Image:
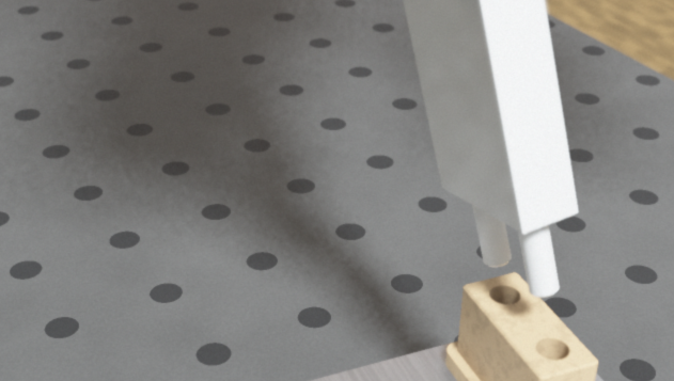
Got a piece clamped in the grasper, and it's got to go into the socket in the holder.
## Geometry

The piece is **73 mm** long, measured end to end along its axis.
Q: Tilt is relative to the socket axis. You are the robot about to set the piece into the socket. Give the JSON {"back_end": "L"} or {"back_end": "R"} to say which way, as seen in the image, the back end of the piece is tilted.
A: {"back_end": "L"}

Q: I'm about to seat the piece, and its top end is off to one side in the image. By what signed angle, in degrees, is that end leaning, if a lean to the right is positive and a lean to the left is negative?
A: -16°

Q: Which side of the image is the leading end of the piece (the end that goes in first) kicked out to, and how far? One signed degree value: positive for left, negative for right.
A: -16°

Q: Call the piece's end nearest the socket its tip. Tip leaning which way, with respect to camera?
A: Toward the camera.

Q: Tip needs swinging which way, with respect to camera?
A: Away from the camera.

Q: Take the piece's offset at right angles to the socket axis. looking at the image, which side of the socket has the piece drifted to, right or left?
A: left

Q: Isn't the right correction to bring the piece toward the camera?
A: Yes

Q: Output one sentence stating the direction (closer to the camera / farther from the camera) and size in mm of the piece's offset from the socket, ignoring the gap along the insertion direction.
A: The piece is 3.5 mm farther from the camera.

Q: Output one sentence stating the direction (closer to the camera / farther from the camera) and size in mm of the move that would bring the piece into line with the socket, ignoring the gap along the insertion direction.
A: Move it 3.5 mm closer to the camera.
